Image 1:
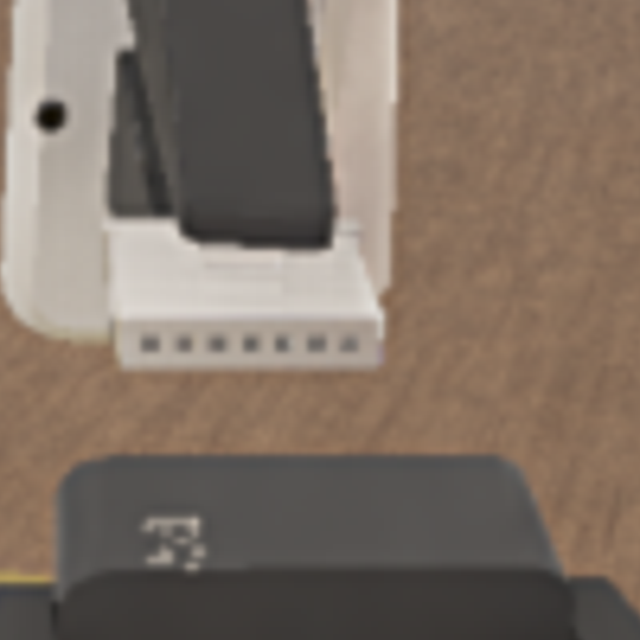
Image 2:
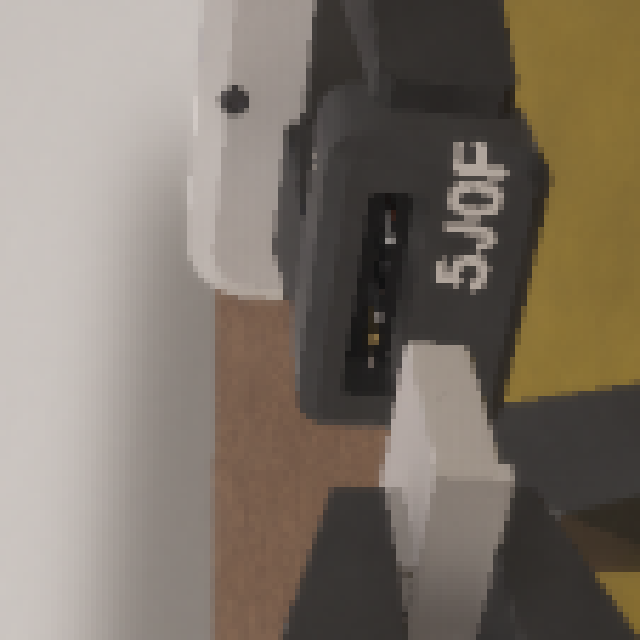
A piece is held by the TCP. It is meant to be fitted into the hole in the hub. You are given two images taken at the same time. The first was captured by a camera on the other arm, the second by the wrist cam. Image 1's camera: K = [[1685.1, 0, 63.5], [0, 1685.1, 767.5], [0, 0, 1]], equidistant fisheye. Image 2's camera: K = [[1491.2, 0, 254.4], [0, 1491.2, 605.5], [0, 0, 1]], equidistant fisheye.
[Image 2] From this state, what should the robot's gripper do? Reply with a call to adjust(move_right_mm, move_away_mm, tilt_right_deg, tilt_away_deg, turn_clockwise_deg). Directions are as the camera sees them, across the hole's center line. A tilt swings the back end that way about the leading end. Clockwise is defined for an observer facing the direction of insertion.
adjust(-0.2, -0.1, 0, 0, 0)

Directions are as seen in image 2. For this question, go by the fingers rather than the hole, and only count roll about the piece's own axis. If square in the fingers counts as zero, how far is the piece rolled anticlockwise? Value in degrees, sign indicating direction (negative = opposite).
-4

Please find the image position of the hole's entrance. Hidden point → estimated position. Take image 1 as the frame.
[289, 522]

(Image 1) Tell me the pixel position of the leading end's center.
[251, 342]

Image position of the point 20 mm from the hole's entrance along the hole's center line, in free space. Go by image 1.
[261, 389]

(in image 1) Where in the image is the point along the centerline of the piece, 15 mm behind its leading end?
[235, 270]

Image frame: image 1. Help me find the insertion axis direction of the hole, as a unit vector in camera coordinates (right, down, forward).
[0.01, 0.68, -0.73]

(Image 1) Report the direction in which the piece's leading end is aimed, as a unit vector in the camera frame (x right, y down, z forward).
[0.01, 0.68, -0.74]

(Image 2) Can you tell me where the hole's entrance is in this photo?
[383, 298]

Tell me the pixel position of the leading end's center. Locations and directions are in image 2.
[415, 458]

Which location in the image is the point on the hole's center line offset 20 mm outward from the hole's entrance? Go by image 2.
[403, 403]

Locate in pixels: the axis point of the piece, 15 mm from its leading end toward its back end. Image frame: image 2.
[437, 566]

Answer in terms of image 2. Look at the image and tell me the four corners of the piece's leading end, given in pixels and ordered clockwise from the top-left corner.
[405, 340], [469, 345], [424, 563], [366, 560]

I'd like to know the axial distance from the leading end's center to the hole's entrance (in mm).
28.8 mm

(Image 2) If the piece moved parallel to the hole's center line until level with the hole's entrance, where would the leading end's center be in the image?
[385, 298]

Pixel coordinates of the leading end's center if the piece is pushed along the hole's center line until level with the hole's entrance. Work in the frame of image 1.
[289, 524]
